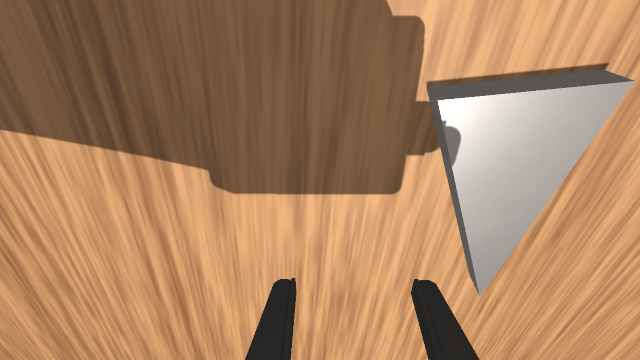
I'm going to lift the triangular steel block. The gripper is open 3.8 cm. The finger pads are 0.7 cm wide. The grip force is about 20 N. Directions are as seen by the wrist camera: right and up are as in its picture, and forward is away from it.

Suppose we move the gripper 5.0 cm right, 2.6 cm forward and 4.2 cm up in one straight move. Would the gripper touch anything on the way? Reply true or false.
false
